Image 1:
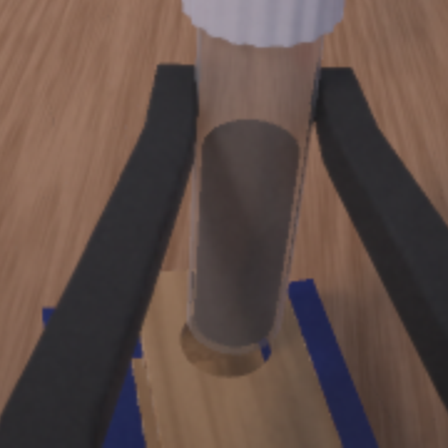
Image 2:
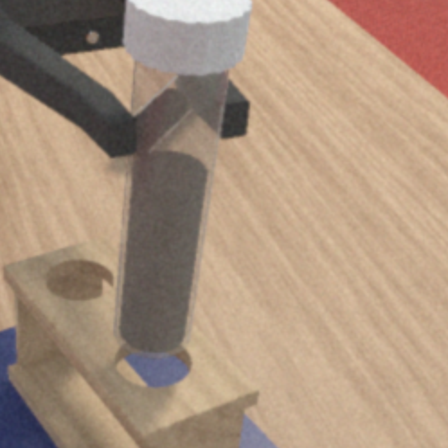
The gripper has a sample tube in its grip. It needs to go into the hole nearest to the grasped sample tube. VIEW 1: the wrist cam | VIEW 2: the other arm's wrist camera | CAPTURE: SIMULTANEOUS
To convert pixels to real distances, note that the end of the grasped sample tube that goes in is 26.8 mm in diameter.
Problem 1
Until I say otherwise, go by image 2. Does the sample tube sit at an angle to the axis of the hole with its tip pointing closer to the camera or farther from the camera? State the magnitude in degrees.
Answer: 2 degrees farther

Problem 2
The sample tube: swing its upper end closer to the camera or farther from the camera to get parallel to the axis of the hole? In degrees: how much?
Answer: 2 degrees farther

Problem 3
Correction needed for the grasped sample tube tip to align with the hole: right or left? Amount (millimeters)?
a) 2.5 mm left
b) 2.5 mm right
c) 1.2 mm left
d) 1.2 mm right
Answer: d

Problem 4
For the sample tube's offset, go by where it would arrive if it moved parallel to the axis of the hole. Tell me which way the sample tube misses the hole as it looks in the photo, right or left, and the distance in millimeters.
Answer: Left, 1.2 millimeters

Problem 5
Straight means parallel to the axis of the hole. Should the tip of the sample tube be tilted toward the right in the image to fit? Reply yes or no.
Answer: yes
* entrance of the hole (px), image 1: x=227, y=339
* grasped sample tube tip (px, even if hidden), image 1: x=234, y=319
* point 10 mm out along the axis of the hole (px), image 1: x=229, y=321
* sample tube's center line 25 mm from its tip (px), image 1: x=240, y=264
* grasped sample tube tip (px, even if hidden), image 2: x=151, y=334
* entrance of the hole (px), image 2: x=153, y=361
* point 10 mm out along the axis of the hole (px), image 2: x=154, y=339
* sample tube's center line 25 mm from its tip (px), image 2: x=158, y=277
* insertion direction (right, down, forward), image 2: [-0.01, 0.80, 0.60]
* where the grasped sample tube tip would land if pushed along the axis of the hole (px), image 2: x=149, y=360
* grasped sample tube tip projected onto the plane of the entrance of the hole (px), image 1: x=230, y=340

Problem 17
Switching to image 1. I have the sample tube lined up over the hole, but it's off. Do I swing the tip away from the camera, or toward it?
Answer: Away from the camera.

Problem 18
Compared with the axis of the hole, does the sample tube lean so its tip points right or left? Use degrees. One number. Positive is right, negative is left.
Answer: +1

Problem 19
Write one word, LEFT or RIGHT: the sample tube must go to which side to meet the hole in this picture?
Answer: LEFT

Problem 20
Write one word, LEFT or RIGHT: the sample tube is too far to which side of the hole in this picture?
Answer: RIGHT
